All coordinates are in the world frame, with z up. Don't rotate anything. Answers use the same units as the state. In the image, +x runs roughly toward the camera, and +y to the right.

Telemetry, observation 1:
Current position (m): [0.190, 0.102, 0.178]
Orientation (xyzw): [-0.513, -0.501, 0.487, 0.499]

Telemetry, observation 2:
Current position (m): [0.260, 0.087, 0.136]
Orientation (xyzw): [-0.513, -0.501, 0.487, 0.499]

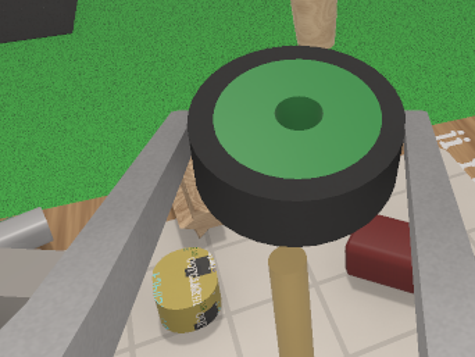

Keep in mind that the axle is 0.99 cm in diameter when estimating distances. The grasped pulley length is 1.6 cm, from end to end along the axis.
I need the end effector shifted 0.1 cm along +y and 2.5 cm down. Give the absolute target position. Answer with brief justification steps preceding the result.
Now at [0.260, 0.087, 0.136]
Move by [0.000, 0.001, -0.025]
x: 0.260 + 0.000 = 0.260
y: 0.087 + 0.001 = 0.088
z: 0.136 - 0.025 = 0.111
Answer: [0.260, 0.088, 0.111]
